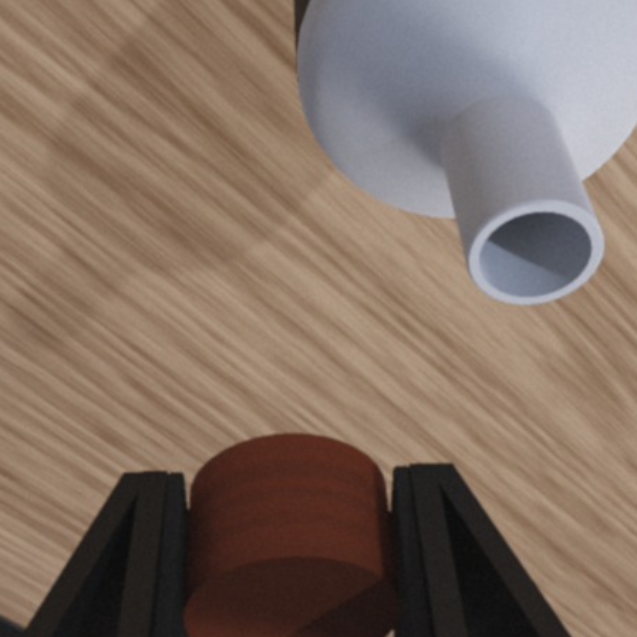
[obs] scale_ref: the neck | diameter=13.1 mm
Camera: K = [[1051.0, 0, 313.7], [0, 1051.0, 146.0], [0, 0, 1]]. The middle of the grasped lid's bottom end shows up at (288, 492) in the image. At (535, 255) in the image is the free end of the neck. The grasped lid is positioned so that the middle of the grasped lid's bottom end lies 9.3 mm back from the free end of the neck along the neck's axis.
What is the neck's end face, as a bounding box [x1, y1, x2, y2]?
[466, 201, 604, 306]

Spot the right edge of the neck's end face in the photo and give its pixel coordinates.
(604, 246)

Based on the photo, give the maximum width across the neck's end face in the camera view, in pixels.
139

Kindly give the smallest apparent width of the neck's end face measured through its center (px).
101

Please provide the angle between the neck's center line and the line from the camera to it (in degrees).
43

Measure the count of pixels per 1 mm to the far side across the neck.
7.9

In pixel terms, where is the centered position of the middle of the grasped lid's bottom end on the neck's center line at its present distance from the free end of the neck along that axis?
(557, 325)

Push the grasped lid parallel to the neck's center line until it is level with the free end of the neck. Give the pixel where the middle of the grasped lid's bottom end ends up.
(286, 418)

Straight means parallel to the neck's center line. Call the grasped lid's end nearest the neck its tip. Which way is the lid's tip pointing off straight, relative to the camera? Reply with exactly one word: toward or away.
toward

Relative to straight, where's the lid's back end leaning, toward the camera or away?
It's leaning away from the camera.

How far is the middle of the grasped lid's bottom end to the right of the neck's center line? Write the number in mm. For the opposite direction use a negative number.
-27.0

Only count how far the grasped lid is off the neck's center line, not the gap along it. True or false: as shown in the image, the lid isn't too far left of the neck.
False

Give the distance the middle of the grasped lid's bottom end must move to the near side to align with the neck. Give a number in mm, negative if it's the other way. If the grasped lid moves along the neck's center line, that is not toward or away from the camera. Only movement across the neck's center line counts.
18.3

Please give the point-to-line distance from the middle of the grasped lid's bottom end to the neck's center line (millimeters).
32.6
